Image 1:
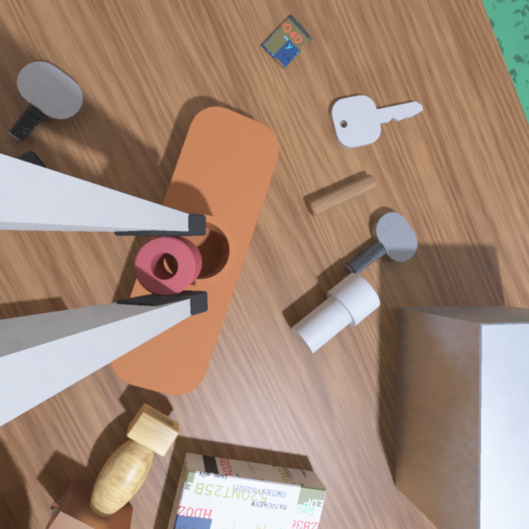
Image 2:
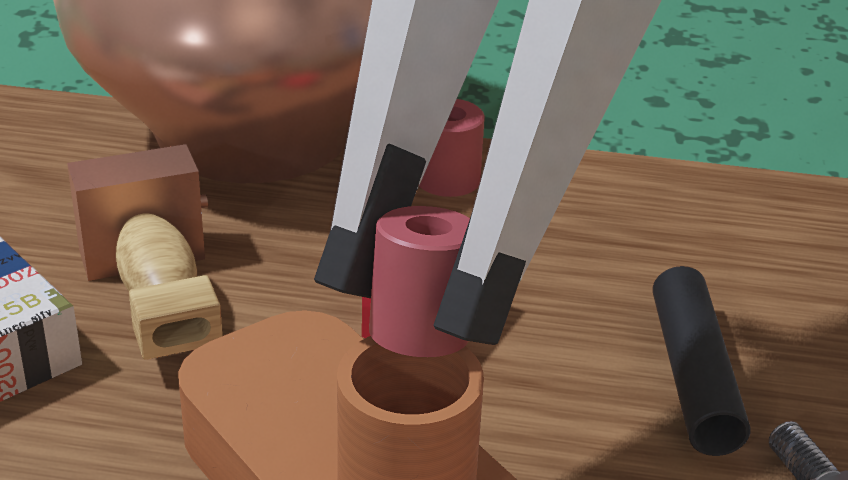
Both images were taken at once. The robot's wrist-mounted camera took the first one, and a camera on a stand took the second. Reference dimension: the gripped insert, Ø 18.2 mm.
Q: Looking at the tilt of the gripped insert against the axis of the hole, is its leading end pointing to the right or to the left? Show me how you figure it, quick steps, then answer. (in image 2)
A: Leading end at (419, 332)
20 mm back along its center line: (428, 231)
If it were straight, that would be at (422, 241)
The difference has a component of 5.4 px to the right
At about 5.77 px/mm, that's 5.4 / 5.77 = 0.9 mm
Its rear end leans asin(0.9 / 20) = 3° that way, so its leading end points to the left
Answer: left
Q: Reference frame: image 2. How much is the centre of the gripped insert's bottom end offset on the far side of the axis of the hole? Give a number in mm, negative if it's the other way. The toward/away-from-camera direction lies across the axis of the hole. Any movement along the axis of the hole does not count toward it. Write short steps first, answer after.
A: Leading end at (419, 332), hole at (410, 374)
Gap along the axis ≈ 1.8 mm
Pushed straight in, it lands at (418, 339)
Its miss has a component of 35.0 px further from the camera
Scale that way ≈ 3.58 px/mm
Offset = 35.0 / 3.58 = 9.8 mm
Answer: 9.8
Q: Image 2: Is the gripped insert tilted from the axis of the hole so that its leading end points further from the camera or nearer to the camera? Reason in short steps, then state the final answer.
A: If it were straight, the gripped insert would be seen about 52° from end-on
It's seen about 62° from end-on
Its rear end leans 62 - 52 = 10° further from the camera, so its leading end points nearer to the camera
Answer: nearer
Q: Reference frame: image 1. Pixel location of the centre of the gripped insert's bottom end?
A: (175, 262)
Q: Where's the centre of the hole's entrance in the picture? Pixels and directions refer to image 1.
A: (200, 250)
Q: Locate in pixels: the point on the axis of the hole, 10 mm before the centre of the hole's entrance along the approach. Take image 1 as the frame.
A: (203, 249)
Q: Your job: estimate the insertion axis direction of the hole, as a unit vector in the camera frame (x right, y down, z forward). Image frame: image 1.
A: [-0.22, 0.00, 0.98]
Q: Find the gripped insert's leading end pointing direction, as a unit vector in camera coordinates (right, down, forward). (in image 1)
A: [-0.05, -0.06, 1.00]
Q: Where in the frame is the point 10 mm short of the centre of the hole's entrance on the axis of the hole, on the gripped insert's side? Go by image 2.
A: (412, 329)
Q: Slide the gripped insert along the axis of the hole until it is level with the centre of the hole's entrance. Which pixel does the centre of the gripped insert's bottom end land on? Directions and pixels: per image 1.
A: (175, 262)
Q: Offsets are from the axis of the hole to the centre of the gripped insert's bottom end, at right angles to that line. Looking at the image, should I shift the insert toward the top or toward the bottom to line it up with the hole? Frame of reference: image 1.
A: Shift it toward the top of the image.
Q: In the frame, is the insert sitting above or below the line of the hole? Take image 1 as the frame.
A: Below
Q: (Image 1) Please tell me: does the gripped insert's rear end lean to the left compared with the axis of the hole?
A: yes
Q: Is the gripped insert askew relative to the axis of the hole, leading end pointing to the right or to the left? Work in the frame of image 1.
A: right
